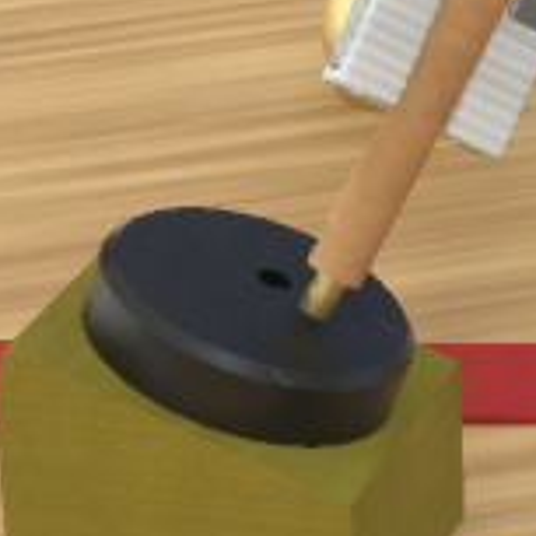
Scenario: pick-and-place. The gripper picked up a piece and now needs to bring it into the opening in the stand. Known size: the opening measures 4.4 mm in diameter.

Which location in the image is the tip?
(312, 314)
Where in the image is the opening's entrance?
(274, 279)
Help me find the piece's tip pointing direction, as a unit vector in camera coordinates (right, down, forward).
[-0.48, 0.86, 0.18]
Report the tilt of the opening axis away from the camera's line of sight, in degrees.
63
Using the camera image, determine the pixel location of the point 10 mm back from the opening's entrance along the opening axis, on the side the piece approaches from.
(298, 209)
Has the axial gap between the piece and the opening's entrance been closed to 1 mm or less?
yes
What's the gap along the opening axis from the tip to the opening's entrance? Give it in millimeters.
0.8 mm
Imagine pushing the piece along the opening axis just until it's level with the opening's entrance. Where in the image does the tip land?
(310, 319)
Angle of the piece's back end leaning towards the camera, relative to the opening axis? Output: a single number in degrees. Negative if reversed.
-19
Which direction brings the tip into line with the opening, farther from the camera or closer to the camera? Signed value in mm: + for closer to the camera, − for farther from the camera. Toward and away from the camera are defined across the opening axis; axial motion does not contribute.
-6.9
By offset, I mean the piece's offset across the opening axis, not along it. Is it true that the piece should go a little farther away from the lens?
Yes
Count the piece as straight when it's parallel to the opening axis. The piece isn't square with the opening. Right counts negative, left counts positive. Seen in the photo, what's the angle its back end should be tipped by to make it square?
8°
